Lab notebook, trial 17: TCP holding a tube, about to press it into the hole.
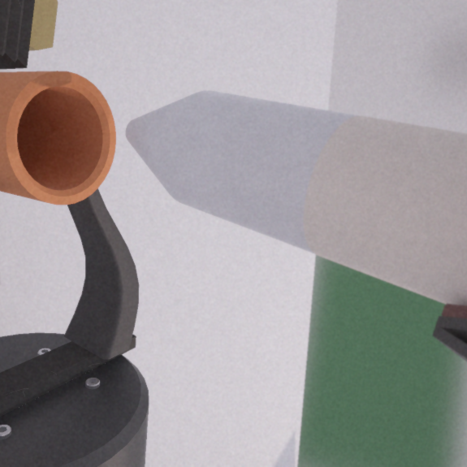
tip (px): (135, 131)
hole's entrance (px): (66, 140)
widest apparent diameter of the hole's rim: 104 px
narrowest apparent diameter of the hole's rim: 85 px
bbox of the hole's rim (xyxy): [20, 86, 106, 191]
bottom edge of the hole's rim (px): (63, 191)
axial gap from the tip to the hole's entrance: 14 mm
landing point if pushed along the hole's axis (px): (98, 128)

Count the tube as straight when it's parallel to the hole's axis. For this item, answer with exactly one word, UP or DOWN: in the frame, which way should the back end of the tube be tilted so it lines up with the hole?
UP

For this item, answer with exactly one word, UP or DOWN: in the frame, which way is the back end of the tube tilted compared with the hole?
DOWN

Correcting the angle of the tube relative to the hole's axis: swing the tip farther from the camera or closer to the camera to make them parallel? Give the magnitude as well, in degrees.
closer, 3 deg

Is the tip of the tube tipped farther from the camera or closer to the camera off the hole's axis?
farther

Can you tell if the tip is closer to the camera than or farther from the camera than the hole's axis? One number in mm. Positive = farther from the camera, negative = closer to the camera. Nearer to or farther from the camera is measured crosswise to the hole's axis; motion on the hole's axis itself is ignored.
10

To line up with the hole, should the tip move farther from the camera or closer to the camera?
closer
